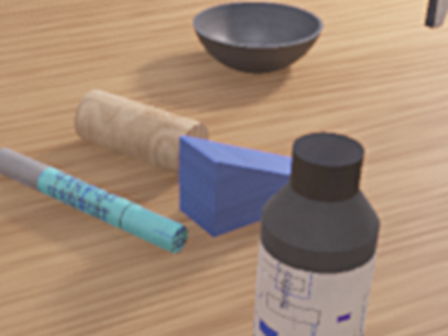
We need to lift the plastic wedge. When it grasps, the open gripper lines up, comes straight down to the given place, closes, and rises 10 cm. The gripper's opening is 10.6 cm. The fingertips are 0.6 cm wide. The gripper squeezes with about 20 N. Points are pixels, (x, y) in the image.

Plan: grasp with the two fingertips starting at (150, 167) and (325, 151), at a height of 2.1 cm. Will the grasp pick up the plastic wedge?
No.
